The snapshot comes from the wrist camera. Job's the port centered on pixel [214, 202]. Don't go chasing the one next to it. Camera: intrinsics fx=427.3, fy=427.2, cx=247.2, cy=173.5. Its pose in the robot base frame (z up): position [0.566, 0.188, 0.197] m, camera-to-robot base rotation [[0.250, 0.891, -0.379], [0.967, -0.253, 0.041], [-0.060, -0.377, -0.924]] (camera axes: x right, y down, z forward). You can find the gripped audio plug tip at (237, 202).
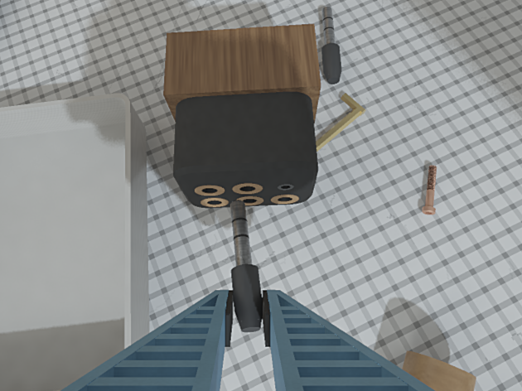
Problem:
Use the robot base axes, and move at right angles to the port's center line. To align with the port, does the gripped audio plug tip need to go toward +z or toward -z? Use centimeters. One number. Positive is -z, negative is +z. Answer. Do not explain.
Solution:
0.9
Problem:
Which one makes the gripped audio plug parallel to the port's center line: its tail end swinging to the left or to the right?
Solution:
left
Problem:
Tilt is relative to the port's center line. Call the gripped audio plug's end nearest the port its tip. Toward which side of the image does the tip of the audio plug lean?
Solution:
Left
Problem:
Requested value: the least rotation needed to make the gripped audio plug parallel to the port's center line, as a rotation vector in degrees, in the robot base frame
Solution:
[3, 12, -5]
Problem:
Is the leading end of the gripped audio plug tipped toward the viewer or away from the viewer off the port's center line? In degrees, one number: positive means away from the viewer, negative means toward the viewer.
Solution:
12.5
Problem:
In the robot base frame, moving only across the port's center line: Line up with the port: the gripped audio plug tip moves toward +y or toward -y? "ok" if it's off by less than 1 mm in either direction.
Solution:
-y
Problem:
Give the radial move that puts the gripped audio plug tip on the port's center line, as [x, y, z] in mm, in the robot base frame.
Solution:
[-2.4, -10.7, -9.3]
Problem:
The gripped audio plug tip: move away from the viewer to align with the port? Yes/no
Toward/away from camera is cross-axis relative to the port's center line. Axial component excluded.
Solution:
yes
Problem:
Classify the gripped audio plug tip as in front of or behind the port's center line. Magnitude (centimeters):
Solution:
in front, 1.0 cm
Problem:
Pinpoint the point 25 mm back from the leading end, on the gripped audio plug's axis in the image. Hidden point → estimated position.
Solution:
(243, 257)
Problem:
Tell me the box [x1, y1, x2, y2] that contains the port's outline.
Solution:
[207, 200, 222, 204]
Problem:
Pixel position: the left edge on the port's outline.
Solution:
(207, 202)
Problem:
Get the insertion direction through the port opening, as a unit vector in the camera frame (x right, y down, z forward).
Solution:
[-0.03, -0.93, 0.38]
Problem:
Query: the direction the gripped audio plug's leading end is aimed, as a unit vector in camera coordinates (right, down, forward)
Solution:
[-0.10, -0.82, 0.56]
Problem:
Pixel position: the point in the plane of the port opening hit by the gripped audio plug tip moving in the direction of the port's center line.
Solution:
(237, 194)
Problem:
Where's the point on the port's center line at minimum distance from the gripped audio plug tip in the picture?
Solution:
(214, 210)
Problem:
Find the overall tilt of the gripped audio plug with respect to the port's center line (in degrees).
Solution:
13.1 degrees
